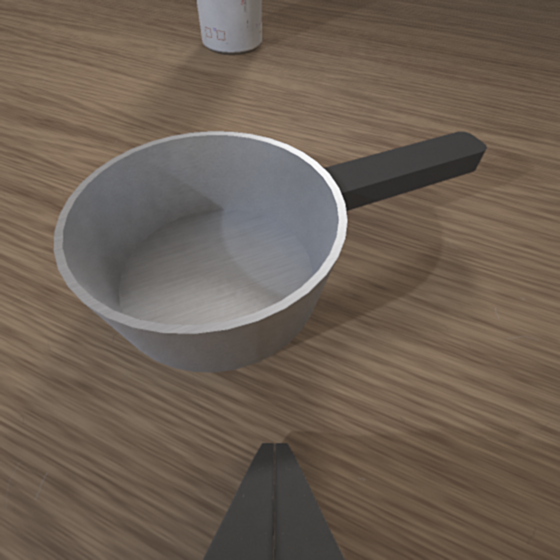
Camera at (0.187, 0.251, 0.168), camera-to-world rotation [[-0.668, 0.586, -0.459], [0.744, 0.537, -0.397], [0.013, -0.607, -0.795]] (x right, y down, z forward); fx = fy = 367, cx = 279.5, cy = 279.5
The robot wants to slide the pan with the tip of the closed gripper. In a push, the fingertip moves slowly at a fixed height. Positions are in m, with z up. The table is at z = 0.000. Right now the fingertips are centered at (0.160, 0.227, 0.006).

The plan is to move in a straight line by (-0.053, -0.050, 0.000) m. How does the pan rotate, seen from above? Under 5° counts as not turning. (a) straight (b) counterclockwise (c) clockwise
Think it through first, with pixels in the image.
The push goes from (274, 449) to (273, 301).
In the image, it goes mostly up.
The center of mass is at (226, 251). Projected to the push's height, it's at (229, 267).
The push's line passes right of the center of mass.
Pushing up, right of the center of mass, turns it counterclockwise.
Answer: b
